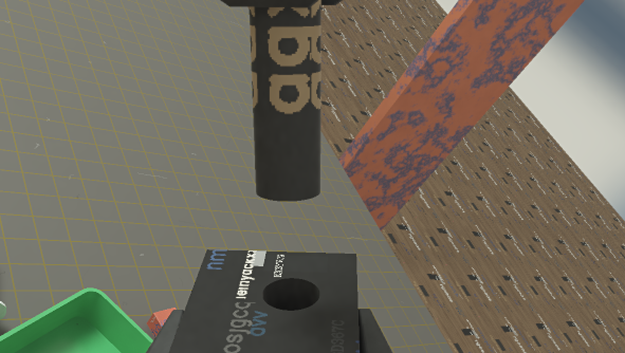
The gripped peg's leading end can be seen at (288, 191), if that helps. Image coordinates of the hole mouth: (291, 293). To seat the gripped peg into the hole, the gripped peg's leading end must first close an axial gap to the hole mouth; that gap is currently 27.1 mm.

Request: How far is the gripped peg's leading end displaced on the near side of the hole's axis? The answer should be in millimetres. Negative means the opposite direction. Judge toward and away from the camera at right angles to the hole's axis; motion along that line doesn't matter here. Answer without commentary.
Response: 4.5
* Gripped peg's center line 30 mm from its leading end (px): (285, 28)
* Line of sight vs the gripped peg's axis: 73 deg
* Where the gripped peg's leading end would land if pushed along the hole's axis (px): (290, 305)
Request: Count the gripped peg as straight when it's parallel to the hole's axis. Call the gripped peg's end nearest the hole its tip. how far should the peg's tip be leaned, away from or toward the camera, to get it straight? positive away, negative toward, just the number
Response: +8°
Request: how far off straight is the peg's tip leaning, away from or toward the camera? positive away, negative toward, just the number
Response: -8°
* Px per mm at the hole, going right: 4.5
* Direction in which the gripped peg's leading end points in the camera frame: [0.00, 0.92, 0.39]
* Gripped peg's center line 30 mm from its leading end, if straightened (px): (285, 32)
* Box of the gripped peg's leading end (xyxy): [256, 182, 320, 201]
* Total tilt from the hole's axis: 8 deg
